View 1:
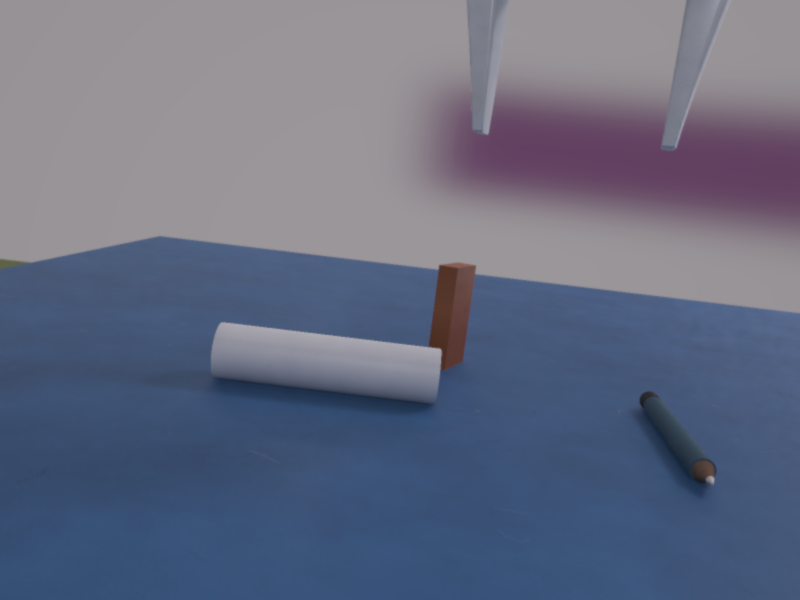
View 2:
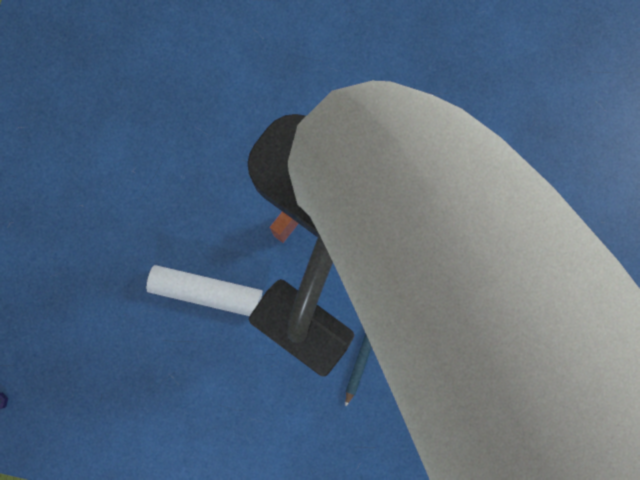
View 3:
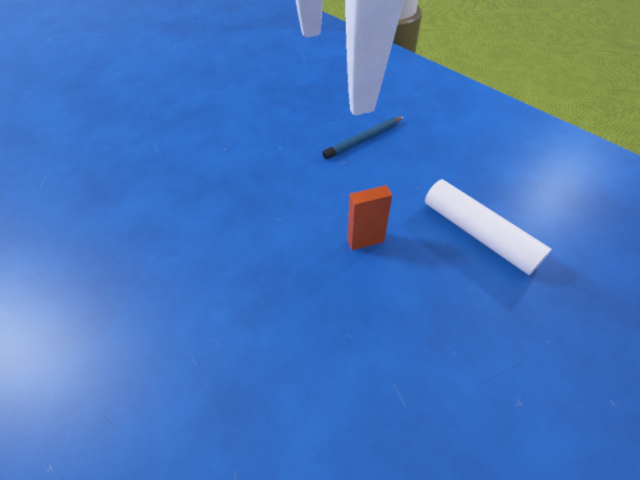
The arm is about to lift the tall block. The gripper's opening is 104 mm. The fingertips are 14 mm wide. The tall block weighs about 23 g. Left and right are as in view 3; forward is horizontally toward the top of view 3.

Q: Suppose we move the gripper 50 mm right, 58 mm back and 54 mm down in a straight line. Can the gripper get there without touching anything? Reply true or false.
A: true
